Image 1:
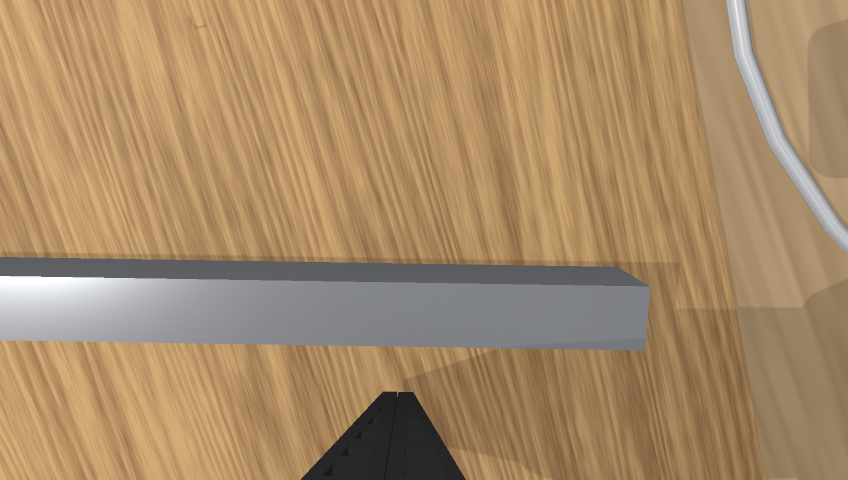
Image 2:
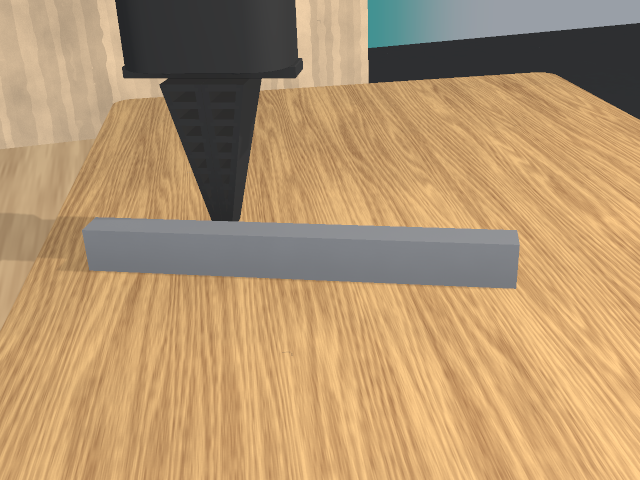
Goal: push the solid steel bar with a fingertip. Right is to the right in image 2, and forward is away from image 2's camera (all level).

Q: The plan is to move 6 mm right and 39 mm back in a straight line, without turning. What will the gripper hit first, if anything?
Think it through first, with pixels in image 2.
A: Path of the gripper's tip: [228, 225] to [231, 257]
Height above the table: 7 mm to 7 mm
After 18 mm, a finger hits the solid steel bar at [232, 221].
Answer: The solid steel bar
